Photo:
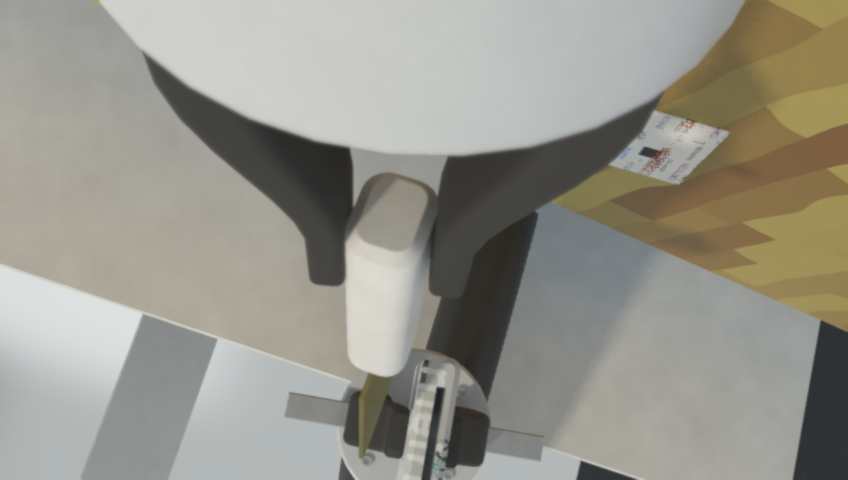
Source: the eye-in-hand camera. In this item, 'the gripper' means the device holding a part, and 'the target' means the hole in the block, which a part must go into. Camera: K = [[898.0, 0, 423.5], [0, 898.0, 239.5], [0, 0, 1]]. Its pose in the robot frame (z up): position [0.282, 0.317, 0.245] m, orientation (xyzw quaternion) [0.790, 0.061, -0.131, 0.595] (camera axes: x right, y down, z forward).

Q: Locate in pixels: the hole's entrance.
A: [433, 437]

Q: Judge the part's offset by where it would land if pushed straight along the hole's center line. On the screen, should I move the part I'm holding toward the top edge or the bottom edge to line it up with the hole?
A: bottom

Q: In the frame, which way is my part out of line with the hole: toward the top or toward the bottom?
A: top

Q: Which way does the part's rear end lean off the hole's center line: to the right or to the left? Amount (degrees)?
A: right, 1°

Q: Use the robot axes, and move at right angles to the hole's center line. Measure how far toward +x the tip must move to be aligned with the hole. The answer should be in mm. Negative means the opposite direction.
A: 17.1

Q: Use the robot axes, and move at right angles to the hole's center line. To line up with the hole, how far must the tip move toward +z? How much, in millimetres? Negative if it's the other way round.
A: 0.5

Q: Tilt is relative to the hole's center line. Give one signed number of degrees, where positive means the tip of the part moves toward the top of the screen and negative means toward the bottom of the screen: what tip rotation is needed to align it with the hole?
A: 16

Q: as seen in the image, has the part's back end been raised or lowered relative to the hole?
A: it's been raised.

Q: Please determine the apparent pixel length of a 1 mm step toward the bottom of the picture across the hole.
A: 3.5

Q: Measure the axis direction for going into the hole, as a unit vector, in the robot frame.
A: [-0.14, -0.99, -0.09]

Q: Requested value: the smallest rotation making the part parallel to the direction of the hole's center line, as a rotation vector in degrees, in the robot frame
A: [16, -2, -4]

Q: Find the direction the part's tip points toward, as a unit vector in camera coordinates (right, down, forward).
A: [-0.07, 0.44, 0.90]

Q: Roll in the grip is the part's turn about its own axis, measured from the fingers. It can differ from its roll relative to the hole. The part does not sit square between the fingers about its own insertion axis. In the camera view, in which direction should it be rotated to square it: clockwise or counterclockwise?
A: Counterclockwise

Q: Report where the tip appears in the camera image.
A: [376, 419]

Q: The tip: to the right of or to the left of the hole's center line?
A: left

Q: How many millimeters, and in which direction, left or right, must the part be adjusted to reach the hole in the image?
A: 16.4 mm, right

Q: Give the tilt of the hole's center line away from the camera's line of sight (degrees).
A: 4°

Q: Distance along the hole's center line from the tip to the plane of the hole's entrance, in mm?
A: Hard to tell when looking along the axis: probably 0 to 27 mm. A side view would help.

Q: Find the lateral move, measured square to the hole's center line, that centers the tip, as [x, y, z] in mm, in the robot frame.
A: [17.1, -2.5, 0.5]

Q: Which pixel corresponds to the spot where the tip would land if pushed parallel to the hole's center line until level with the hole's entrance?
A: [376, 418]

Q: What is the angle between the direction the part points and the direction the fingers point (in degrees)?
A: 0°

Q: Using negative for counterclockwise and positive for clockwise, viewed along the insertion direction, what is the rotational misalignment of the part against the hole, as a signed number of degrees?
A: +9°

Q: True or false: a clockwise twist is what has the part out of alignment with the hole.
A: True
